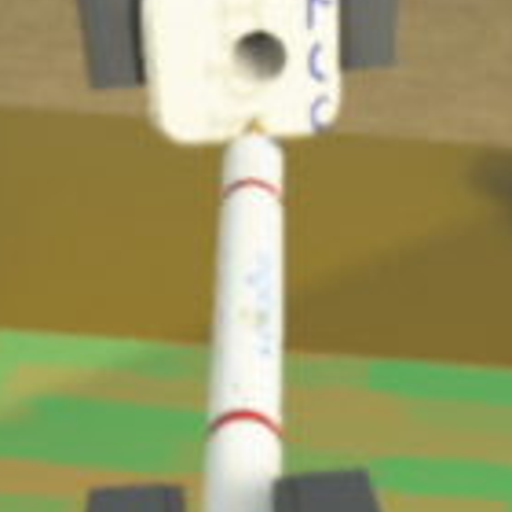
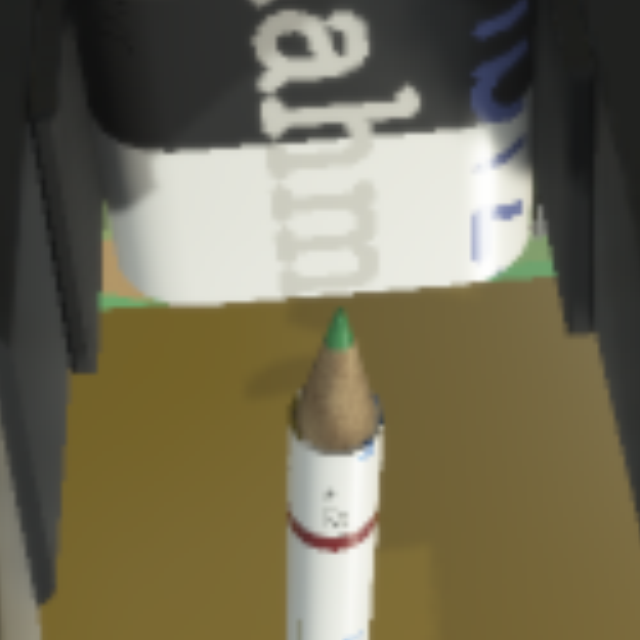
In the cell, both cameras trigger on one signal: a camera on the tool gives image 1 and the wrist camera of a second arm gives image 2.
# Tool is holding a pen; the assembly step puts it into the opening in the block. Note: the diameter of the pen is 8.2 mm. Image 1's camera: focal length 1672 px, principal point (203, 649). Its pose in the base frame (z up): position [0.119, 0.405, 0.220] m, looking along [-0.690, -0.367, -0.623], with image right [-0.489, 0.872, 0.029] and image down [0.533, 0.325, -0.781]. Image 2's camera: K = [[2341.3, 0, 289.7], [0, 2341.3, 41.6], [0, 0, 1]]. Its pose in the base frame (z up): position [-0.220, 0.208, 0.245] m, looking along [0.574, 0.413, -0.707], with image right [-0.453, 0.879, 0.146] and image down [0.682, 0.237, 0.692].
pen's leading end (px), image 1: (254, 116)
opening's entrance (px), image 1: (258, 59)
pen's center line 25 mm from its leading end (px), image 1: (251, 194)
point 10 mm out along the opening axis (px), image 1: (262, 85)
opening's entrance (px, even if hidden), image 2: (352, 168)
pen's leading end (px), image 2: (340, 312)
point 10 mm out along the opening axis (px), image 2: (357, 249)
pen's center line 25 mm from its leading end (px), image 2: (333, 478)
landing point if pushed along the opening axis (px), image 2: (329, 163)
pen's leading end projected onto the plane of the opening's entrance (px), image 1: (247, 64)
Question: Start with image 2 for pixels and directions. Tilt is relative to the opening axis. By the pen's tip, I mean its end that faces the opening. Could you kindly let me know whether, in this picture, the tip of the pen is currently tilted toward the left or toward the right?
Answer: The tip is tilted toward the right.
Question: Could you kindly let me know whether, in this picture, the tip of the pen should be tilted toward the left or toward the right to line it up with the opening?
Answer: The tip should be tilted toward the left.
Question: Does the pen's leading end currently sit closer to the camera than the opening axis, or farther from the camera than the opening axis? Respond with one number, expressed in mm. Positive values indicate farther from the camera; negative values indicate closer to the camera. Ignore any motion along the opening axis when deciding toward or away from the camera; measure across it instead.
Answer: 0.6
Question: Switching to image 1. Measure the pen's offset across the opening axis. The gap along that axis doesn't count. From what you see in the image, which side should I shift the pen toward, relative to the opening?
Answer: The right
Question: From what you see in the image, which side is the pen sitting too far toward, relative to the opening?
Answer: The left
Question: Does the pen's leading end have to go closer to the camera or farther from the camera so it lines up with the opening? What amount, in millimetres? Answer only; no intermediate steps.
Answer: 0.5 mm closer
